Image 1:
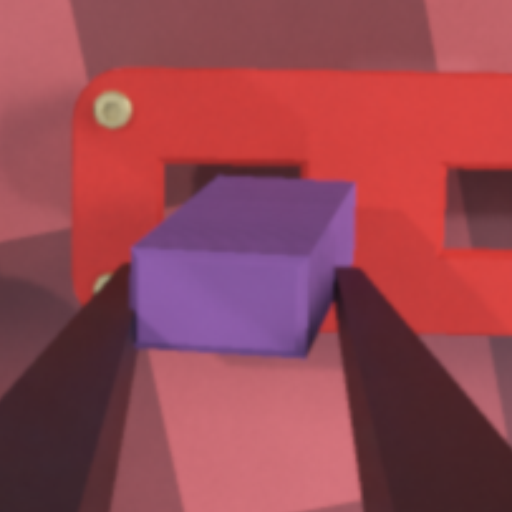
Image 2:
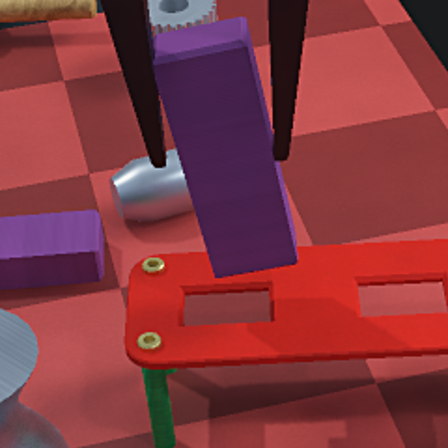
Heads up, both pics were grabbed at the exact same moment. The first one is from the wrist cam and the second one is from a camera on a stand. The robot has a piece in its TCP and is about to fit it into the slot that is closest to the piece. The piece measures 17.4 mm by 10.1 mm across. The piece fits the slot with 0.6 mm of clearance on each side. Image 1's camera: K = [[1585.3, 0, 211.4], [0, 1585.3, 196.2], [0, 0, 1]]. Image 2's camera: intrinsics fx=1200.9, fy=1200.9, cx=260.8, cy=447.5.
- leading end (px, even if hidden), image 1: (286, 216)
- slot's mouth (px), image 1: (232, 206)
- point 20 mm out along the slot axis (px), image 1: (230, 236)
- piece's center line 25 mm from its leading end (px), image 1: (257, 253)
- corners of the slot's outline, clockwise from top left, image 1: (163, 164), (302, 166), (300, 248), (162, 246)
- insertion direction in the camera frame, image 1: [0.02, -0.17, 0.98]
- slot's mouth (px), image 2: (226, 303)
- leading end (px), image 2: (256, 259)
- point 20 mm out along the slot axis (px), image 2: (219, 228)
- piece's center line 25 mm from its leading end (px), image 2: (230, 158)
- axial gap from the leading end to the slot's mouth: 10.9 mm
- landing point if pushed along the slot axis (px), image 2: (259, 299)
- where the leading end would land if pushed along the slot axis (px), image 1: (284, 201)

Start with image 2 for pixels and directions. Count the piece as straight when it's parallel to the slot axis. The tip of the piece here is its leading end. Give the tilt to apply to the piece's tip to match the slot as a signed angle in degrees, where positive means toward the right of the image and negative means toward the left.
-9°

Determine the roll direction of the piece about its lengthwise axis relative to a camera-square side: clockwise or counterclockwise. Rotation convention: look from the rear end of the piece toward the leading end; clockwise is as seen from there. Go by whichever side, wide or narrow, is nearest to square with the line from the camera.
clockwise

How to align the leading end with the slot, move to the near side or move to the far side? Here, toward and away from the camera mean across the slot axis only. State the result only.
near side

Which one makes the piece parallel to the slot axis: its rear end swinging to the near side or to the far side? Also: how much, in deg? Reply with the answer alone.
1 degree to the near side

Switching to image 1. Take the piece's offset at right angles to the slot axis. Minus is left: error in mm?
7.1 mm

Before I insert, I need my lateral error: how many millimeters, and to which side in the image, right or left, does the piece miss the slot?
7.1 mm, right
